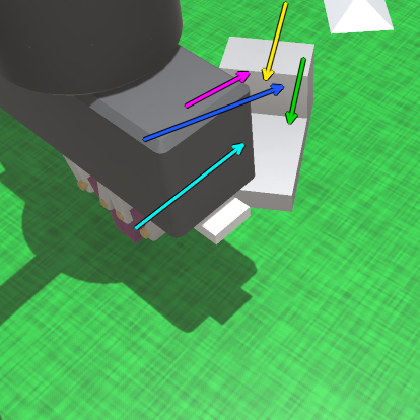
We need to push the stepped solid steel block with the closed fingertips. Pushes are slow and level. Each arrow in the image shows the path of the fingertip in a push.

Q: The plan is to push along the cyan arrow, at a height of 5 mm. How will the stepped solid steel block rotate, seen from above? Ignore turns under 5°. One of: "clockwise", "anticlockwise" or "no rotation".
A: anticlockwise
